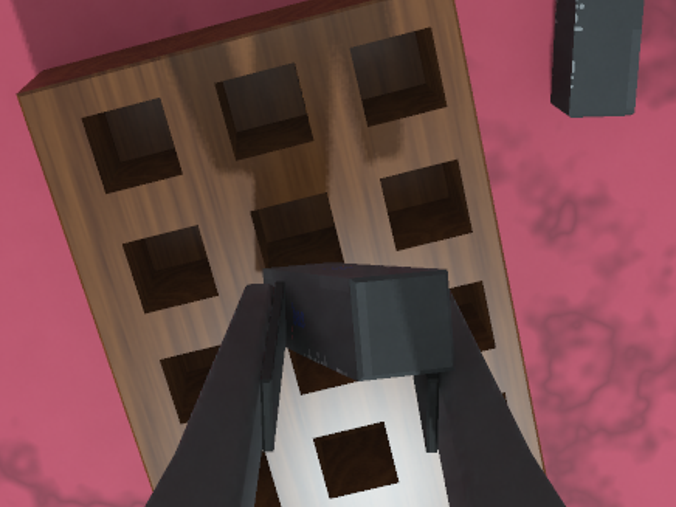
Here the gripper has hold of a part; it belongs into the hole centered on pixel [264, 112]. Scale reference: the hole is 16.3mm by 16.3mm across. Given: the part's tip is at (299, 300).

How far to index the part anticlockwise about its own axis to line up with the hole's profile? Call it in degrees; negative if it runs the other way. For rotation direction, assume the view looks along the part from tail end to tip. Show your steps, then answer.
Across its tip, its midline runs from (296, 268) to (301, 332)
Matched to the hole, that would run from (290, 269) to (308, 330)
So it's rolled about 12° clockwise
=> 12
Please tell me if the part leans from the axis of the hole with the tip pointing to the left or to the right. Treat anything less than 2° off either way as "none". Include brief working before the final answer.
Tip at (299, 300)
50 mm back along its center line: (369, 316)
If it were straight, that would be at (315, 423)
The difference has a component of 65.4 px to the right
At about 6.48 px/mm, that's 65.4 / 6.48 = 10.1 mm
Its tail end leans asin(10.1 / 50) = 12° that way, so its tip points to the left
=> left
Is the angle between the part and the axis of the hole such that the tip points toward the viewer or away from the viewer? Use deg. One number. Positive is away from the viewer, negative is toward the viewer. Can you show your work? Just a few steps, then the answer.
Tip at (299, 300)
50 mm back along its center line: (369, 316)
If it were straight, that would be at (315, 423)
The difference has a component of 89.4 px toward the viewer
At about 5.83 px/mm, that's 89.4 / 5.83 = 15.3 mm
Its tail end leans asin(15.3 / 50) = 18° that way, so its tip points away from the viewer
=> 18
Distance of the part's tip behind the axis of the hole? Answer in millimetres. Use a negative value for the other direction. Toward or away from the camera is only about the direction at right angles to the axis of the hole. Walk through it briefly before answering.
Tip at (299, 300), hole at (264, 112)
Gap along the axis ≈ 9.1 mm
Pushed straight in, it lands at (297, 283)
Its miss has a component of 173.9 px away from the viewer
Scale that way ≈ 4.69 px/mm
Offset = 173.9 / 4.69 = 37.1 mm
=> 37.1
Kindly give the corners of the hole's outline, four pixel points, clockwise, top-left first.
(214, 83), (294, 62), (314, 141), (235, 161)
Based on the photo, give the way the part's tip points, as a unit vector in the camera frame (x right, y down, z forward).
[-0.19, 0.01, 0.98]
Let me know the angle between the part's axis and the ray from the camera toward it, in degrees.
13
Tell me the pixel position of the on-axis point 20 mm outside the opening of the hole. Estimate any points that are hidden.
(266, 135)
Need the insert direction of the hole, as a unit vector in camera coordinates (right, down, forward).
[-0.03, -0.33, 0.95]
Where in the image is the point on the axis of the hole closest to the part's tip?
(265, 122)
